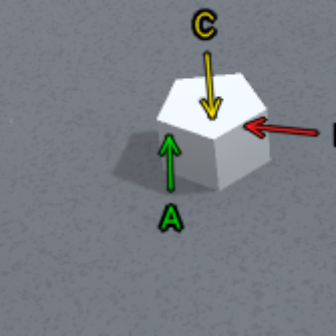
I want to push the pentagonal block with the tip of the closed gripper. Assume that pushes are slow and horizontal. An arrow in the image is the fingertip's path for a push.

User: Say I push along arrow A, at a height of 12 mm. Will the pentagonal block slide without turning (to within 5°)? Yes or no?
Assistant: No
